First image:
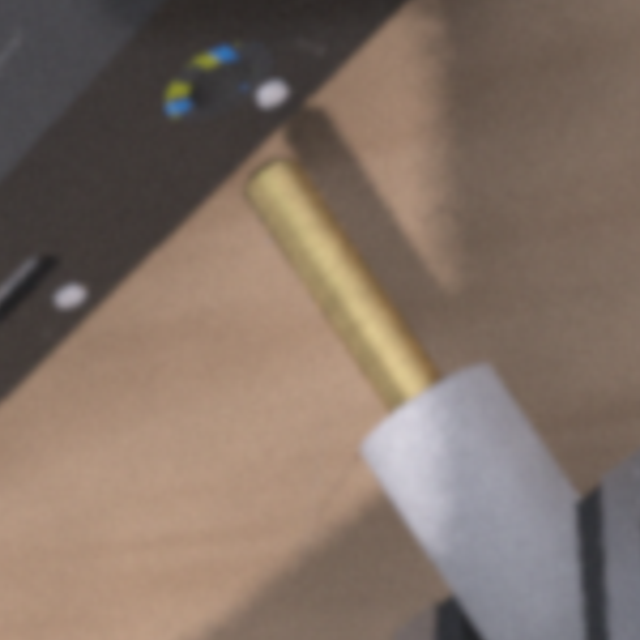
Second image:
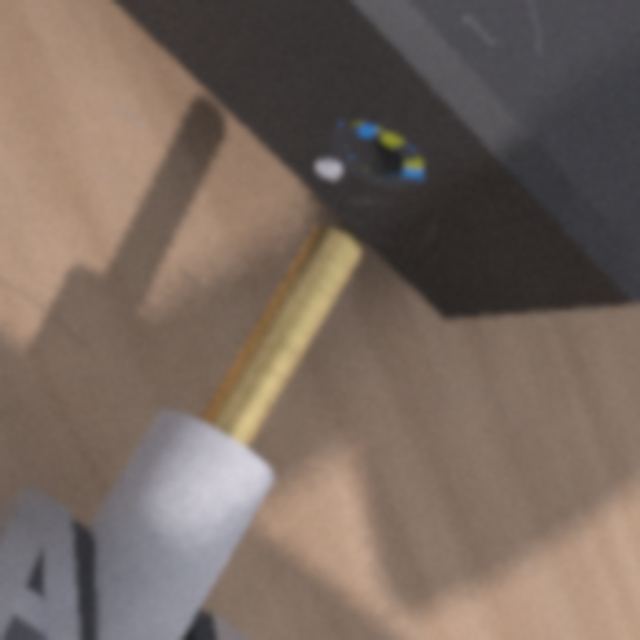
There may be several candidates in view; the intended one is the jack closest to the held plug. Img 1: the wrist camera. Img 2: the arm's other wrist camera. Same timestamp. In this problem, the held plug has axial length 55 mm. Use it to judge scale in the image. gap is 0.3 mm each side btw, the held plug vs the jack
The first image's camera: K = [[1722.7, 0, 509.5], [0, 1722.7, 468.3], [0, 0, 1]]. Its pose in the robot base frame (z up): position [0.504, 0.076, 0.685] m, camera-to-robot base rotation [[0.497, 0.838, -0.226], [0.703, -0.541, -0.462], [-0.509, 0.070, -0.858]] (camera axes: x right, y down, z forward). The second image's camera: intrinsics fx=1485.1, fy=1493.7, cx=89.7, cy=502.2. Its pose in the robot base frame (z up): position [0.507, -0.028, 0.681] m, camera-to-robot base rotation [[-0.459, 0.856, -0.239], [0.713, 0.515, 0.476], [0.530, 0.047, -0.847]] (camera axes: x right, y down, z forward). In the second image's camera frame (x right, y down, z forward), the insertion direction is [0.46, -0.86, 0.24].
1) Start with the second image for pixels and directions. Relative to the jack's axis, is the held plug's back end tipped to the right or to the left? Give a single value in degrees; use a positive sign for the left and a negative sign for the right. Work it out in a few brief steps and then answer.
Tip at (341, 235)
30 mm back along its center line: (129, 592)
If it were straight, that would be at (155, 599)
The difference has a component of 26.9 px to the left
At about 14.66 px/mm, that's 26.9 / 14.66 = 1.8 mm
Its back end leans asin(1.8 / 30) = 3° that way, so its tip points to the right
Answer: 3
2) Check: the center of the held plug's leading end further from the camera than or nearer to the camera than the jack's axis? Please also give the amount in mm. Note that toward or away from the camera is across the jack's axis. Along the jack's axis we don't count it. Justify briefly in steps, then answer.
The second image: tip at (341, 235), jack at (376, 156)
The first image: tip at (266, 171), jack at (219, 81)
Let g be the gap along the axis, d the offset away from the second image's camera, and s the offset to the right in the second image
s ≈ 0.4 mm
In the second image it looks 6.0 mm out along the axis: 0.86 g + 0.5 d = 6.0
In the first image it looks -0.3 mm across the axis (right is positive): 0.89 d + 0.45 s = -0.3
Solving: g = 7.3 mm, d = -0.5 mm
Answer: 0.5 mm nearer
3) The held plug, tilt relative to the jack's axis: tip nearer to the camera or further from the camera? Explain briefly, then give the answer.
If it were straight, the held plug would be seen about 63° from end-on
It's seen about 69° from end-on
Its back end leans 69 - 63 = 6° further from the camera, so its tip points nearer to the camera
Answer: Nearer
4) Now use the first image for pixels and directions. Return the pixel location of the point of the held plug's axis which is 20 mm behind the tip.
(443, 435)
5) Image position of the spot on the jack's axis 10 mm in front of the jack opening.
(293, 208)
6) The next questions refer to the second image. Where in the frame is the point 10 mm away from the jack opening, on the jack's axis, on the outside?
(318, 267)
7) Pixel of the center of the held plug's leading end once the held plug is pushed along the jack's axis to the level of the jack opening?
(382, 155)
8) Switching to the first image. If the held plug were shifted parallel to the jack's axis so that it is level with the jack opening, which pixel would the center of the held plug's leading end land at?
(213, 80)
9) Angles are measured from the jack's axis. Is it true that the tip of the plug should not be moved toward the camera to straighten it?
Yes
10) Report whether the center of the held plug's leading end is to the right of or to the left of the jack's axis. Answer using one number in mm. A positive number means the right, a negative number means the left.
-0.3
